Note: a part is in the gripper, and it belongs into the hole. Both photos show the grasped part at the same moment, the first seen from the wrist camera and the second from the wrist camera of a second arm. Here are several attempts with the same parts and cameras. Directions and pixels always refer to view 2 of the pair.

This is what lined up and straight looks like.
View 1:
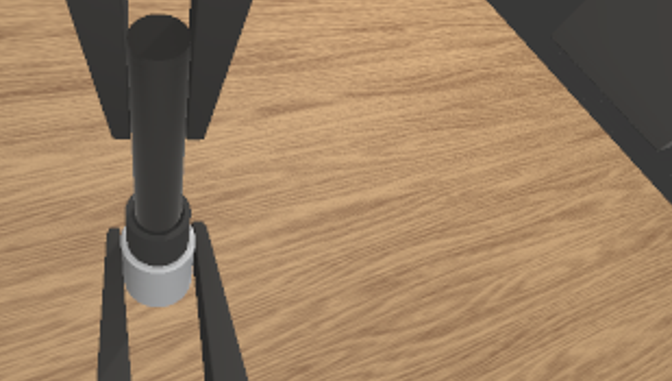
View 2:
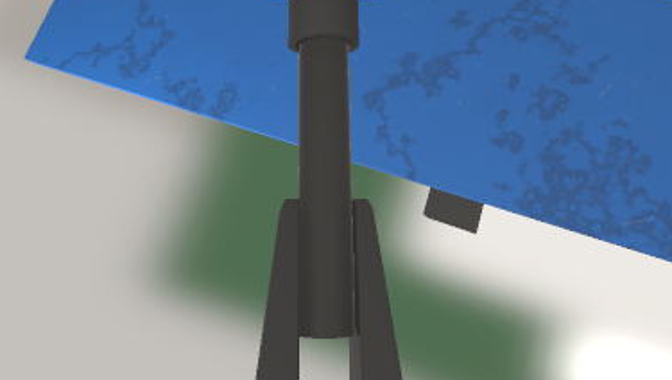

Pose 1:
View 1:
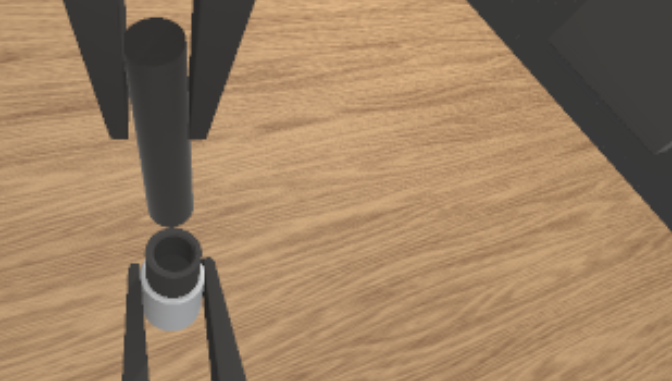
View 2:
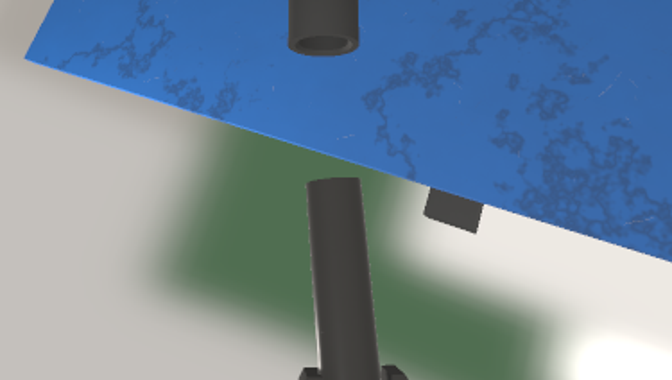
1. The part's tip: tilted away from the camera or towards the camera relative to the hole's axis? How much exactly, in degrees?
away, 2 deg
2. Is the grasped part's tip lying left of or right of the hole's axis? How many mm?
right, 1.7 mm
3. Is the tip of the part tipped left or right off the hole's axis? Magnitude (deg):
left, 4 deg

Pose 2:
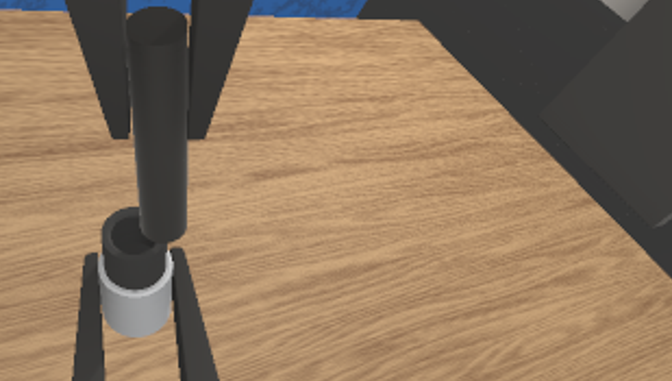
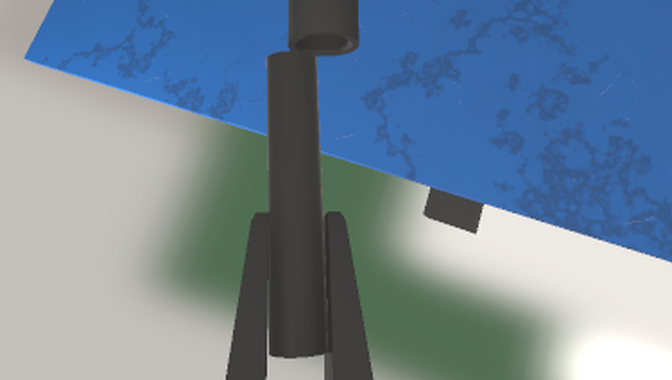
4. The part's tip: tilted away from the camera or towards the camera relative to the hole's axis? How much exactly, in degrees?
0 deg
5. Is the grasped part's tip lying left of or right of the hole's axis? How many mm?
left, 6.7 mm
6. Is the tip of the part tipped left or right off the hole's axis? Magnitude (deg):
left, 2 deg

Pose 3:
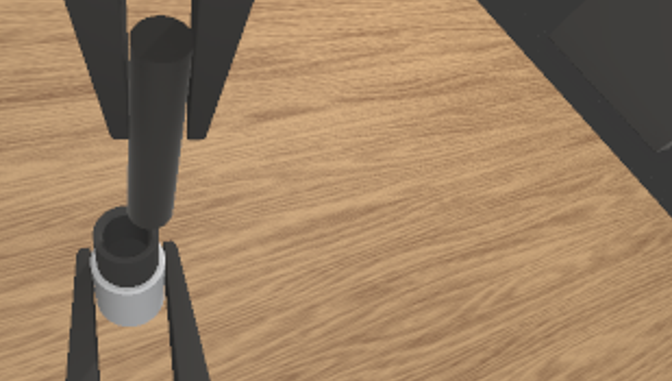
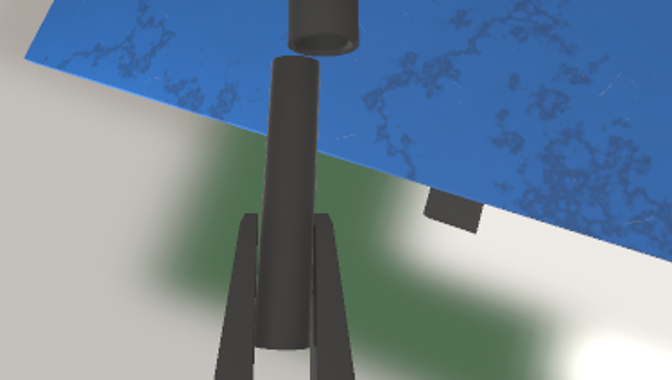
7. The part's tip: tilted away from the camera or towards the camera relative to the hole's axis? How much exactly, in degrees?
away, 1 deg
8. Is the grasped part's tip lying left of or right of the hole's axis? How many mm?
left, 5.9 mm
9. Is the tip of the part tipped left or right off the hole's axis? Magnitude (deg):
right, 2 deg
